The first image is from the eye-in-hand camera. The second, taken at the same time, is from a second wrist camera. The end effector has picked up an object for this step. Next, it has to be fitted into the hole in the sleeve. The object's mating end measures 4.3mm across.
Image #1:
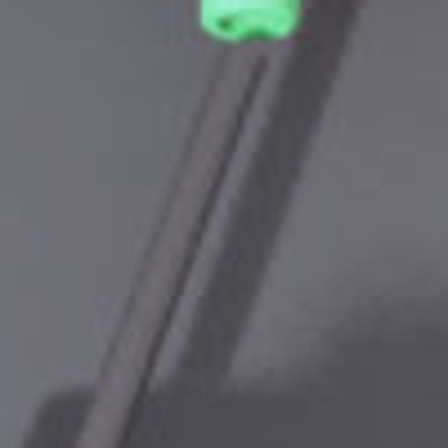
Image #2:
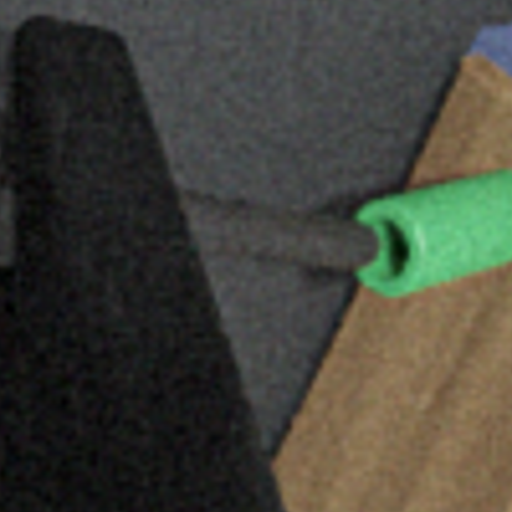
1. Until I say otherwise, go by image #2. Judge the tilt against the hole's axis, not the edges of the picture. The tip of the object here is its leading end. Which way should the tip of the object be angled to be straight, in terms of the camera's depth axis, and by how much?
Toward the camera, 13°
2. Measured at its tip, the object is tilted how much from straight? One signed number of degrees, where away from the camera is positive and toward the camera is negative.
+13°
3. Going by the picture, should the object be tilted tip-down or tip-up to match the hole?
tip-up
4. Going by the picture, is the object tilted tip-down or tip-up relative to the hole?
tip-down
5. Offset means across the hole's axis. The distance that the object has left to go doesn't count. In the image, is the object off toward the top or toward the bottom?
Top
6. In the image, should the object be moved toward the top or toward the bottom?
Bottom
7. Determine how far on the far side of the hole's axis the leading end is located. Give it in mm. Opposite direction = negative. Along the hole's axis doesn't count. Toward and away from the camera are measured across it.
+0.7
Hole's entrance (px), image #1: [248, 25]
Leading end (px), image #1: [244, 54]
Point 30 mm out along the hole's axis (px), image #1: [234, 346]
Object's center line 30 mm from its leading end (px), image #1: [133, 352]
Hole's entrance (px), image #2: [383, 249]
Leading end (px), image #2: [358, 245]
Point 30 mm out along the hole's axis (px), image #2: [149, 312]
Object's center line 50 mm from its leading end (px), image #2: [10, 190]
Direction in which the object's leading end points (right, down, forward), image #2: [0.62, 0.19, 0.76]
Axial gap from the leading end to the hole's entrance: 2.4 mm
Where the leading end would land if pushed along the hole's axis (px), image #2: [375, 241]
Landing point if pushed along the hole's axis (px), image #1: [246, 29]
